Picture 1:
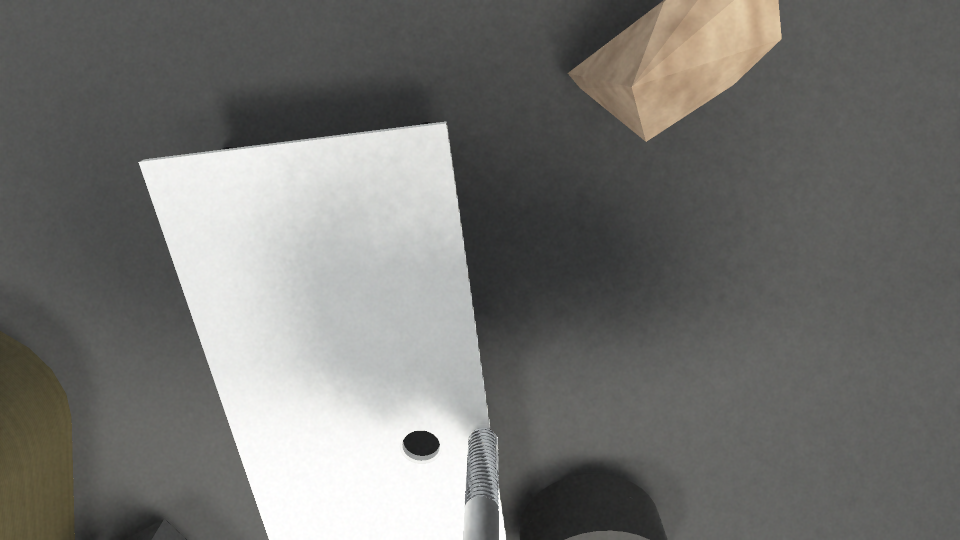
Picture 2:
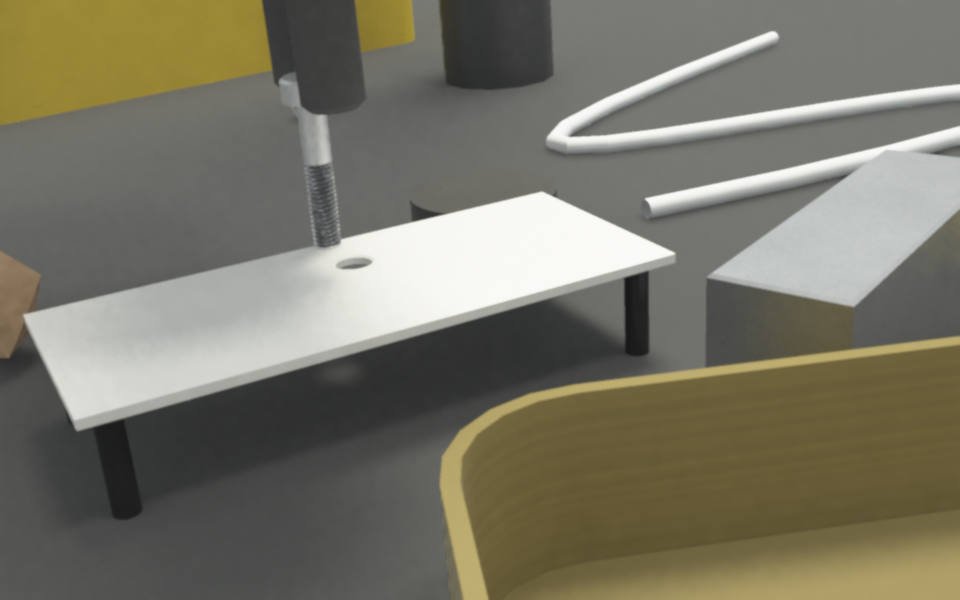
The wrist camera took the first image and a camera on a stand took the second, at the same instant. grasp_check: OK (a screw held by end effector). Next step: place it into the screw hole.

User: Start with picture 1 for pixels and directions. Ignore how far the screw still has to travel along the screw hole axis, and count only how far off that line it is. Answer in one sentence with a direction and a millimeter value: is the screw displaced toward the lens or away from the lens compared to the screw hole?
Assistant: It is displaced 3 mm toward the lens.
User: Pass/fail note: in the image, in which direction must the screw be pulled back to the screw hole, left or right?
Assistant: Left
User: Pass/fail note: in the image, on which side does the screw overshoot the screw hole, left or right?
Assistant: Right
